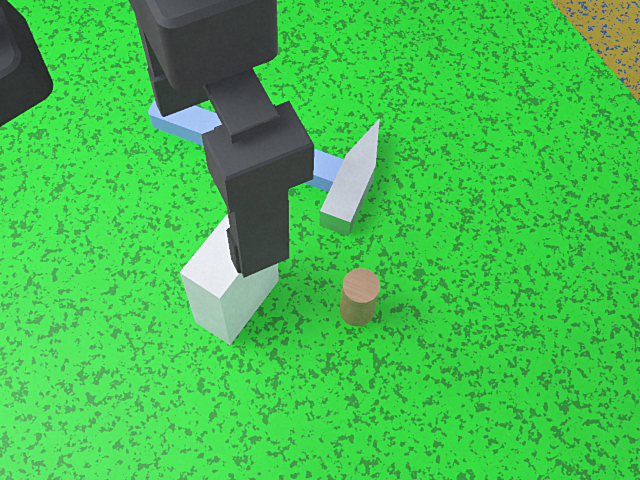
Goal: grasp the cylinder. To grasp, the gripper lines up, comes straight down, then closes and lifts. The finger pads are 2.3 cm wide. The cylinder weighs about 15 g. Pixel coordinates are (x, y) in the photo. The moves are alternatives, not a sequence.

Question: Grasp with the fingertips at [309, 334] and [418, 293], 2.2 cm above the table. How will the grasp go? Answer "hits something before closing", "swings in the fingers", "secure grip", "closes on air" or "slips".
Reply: secure grip

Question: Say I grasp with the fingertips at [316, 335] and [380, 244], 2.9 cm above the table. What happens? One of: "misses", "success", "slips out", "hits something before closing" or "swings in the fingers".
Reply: success

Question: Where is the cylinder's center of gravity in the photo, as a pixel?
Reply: [359, 298]

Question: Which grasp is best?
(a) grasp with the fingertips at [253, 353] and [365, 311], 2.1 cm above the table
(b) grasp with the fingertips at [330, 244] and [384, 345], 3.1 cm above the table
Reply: (b)

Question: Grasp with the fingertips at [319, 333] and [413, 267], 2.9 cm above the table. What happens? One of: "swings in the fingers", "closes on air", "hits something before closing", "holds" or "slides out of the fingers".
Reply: holds

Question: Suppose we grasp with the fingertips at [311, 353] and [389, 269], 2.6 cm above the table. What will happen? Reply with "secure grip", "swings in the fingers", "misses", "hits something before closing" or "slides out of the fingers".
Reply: secure grip
